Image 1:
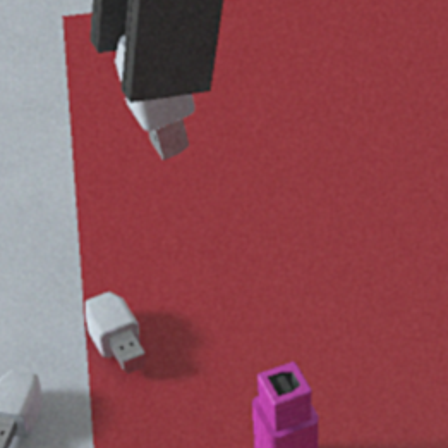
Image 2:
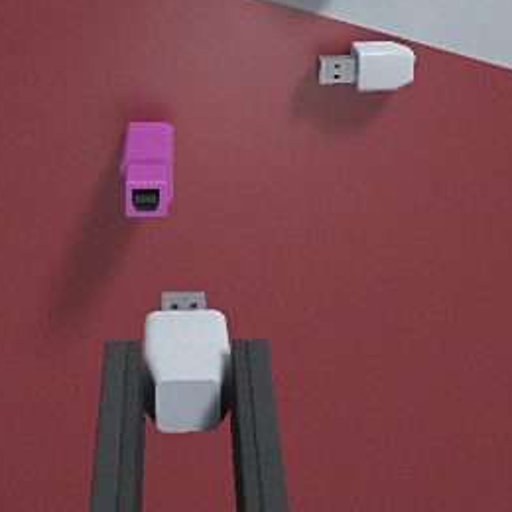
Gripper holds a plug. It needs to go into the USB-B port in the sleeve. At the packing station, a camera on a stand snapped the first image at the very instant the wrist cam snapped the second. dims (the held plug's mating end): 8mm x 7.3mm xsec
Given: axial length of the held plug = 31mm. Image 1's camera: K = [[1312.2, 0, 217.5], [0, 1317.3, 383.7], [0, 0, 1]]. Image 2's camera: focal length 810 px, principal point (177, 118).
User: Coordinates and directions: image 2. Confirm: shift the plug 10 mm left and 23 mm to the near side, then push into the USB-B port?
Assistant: Not yet. That move goes the wrong way. Tilt the plug's tail end 6° to the far side, pivoting on its tip. Shift the plug 10 mm left and 23 mm to the far side. Then slide it straight in.
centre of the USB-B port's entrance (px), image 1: (284, 382)
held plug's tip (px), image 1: (171, 145)
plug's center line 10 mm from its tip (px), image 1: (163, 113)
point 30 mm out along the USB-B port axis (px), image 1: (282, 312)
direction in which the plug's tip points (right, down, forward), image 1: [0.17, 0.60, 0.78]
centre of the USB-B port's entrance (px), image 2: (145, 200)
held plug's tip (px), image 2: (183, 309)
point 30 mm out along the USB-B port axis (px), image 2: (142, 252)
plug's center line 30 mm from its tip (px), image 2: (188, 403)
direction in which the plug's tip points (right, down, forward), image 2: [-0.02, -0.26, 0.97]
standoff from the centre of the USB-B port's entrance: 89 mm
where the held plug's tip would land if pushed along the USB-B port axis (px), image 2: (179, 129)
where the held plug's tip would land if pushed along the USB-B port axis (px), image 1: (197, 384)

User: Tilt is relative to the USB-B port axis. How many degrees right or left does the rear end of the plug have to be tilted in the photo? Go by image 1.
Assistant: 6° right.

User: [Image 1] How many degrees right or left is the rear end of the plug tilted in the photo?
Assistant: 6° left.
